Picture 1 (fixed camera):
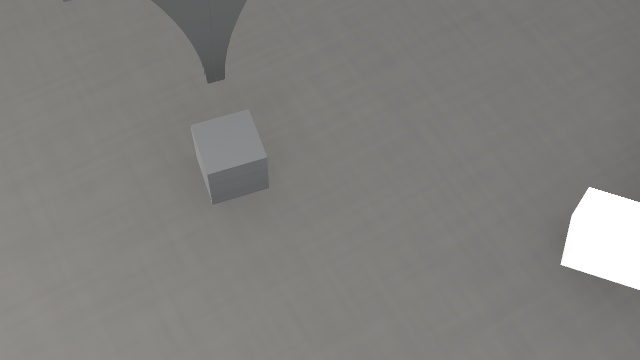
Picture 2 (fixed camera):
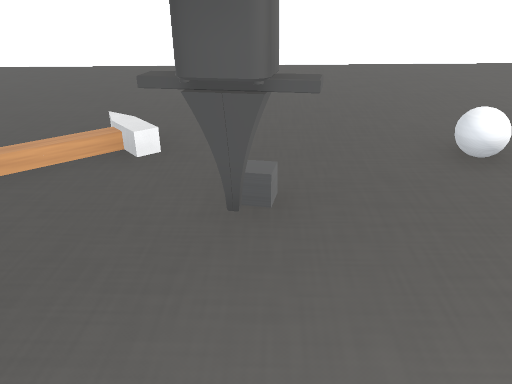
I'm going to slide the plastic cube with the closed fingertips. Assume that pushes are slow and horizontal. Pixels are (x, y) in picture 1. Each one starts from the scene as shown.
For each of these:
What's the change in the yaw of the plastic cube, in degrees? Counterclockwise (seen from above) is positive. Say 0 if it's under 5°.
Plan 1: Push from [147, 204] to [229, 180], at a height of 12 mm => 29
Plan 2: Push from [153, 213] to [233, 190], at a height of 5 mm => 34
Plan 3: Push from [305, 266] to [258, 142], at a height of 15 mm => 36
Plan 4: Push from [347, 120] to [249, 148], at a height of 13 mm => 0
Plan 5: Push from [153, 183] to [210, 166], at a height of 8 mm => 0
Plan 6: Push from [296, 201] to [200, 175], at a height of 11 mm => -26
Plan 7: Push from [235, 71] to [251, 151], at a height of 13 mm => -28
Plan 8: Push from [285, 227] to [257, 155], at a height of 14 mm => 20
